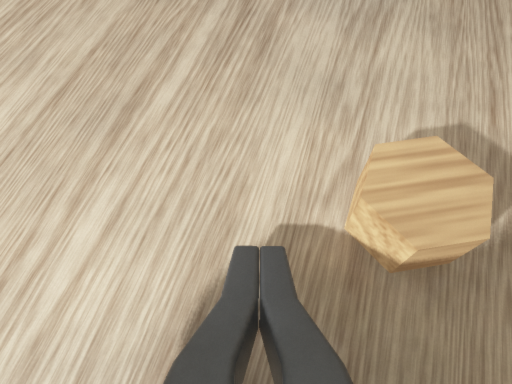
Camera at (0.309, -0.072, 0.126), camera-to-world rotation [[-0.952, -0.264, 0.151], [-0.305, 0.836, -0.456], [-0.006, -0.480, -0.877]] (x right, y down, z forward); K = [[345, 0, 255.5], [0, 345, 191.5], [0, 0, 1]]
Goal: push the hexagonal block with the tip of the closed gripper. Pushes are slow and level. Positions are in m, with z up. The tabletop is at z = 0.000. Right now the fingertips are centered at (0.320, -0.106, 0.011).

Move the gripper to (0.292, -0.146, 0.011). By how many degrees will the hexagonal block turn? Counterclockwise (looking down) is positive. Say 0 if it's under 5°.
-24

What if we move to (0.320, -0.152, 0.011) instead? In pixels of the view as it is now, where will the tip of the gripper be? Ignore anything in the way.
(294, 154)

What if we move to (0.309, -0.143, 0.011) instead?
(315, 180)

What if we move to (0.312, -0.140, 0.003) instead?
(302, 194)

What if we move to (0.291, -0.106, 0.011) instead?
(342, 287)
